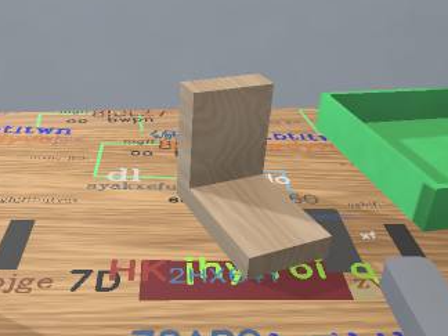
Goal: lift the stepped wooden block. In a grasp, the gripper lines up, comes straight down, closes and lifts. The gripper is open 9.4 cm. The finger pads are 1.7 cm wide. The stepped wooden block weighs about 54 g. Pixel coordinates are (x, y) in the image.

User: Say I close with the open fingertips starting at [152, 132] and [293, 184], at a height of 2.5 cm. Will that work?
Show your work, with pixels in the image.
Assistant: Way in: clear.
The fingers overlap it by 4.2 cm from their tips.
Width at the pads: 2.7 cm
Once gripped, the pads press on it head-on.
Weight: about 54 g
Center of mass: [236, 174], 1.8 cm horizontally from the middle of where it's gripped
The pads can hold that.
Answer: Yes.
